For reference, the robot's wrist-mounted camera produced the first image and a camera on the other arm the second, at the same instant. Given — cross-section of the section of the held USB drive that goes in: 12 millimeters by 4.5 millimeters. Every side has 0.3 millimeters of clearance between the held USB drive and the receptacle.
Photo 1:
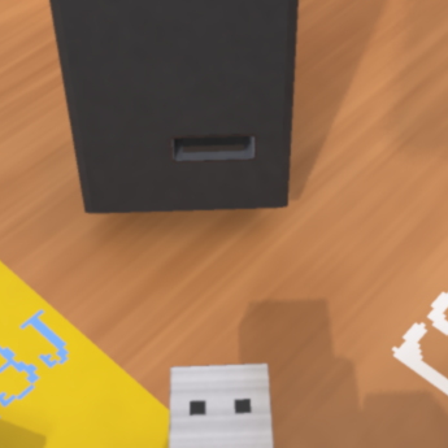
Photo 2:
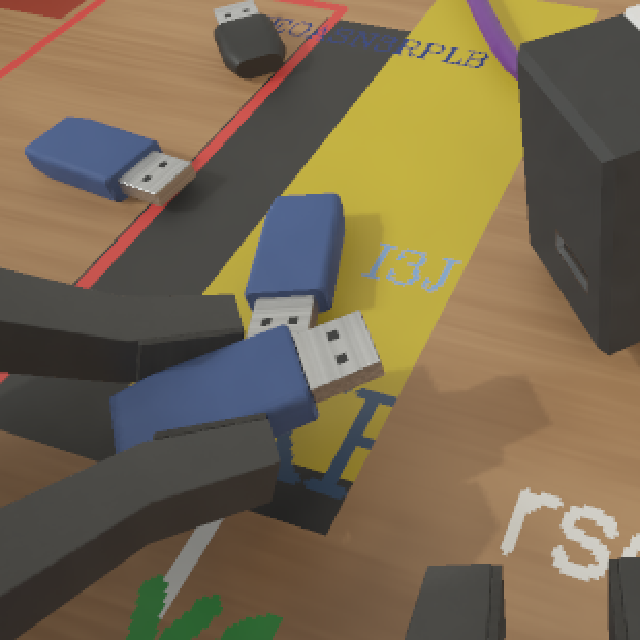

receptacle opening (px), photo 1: (213, 148)
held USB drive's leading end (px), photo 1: (219, 373)
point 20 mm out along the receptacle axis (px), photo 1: (216, 252)
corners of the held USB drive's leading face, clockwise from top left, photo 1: (169, 365), (268, 361), (267, 381), (171, 384)
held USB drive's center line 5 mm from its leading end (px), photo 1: (220, 411)
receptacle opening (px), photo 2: (571, 261)
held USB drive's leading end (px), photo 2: (372, 341)
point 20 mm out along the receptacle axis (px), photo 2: (472, 301)
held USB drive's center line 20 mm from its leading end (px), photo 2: (254, 389)
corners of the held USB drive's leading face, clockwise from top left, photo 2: (359, 308), (381, 360), (385, 375), (364, 324)
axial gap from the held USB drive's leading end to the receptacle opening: 38.6 mm
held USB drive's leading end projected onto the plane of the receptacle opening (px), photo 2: (571, 261)
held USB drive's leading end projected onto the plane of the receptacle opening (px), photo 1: (213, 148)
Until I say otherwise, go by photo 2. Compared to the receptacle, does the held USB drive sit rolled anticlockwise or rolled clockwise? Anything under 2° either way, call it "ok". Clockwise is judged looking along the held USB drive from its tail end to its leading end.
ok
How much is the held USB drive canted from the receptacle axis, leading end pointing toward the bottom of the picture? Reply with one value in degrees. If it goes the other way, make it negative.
-0.1
